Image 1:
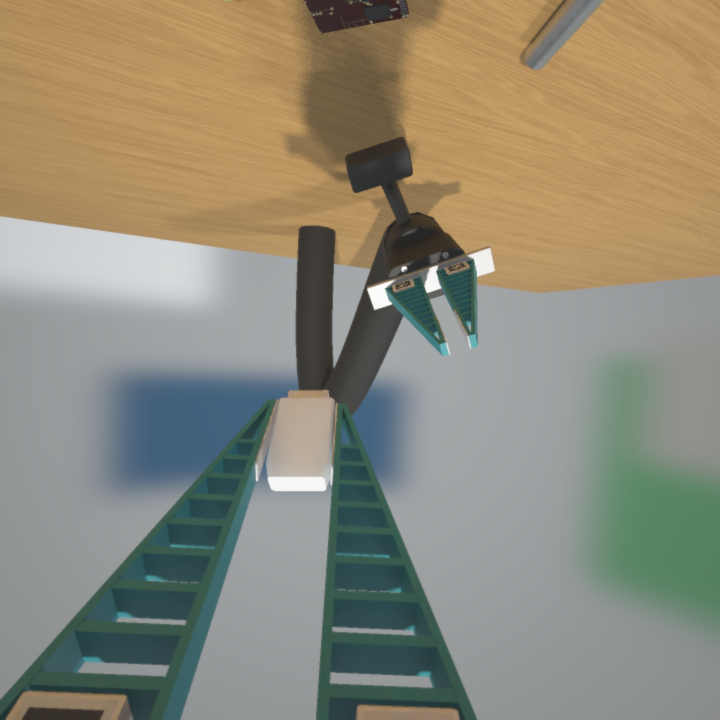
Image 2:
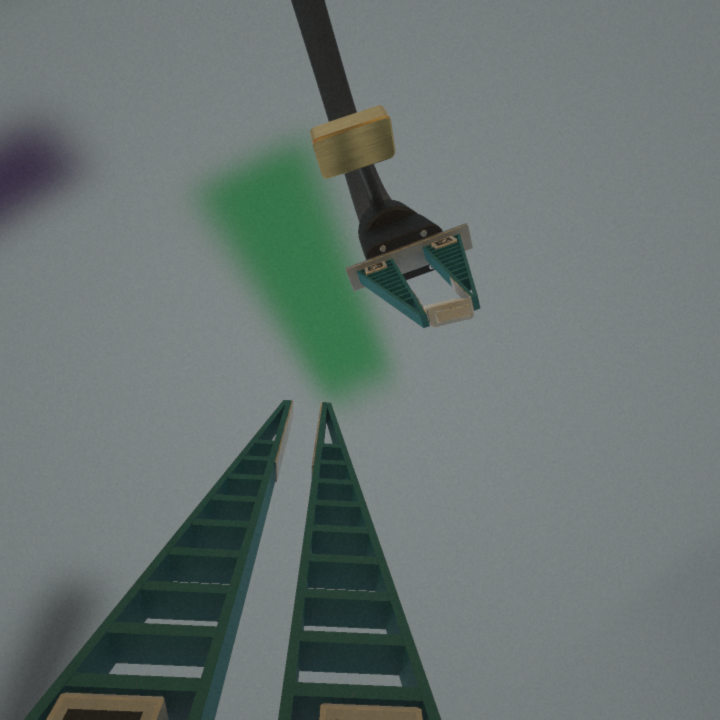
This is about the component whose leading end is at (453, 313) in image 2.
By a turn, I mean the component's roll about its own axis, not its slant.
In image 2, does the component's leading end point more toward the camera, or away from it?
toward

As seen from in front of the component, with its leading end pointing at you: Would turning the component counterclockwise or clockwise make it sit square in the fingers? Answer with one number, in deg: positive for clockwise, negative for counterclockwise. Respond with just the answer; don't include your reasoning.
-6
